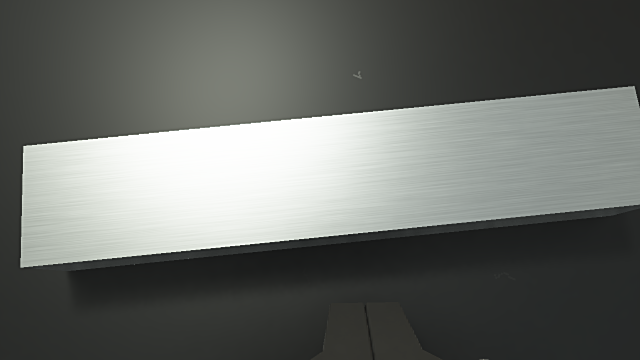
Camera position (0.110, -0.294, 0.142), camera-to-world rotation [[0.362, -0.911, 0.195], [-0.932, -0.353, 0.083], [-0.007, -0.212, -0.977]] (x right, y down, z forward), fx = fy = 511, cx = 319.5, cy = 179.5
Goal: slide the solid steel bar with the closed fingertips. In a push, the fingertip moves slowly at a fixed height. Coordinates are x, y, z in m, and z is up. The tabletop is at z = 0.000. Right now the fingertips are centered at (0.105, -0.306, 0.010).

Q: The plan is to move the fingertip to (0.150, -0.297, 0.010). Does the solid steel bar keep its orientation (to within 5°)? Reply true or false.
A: false
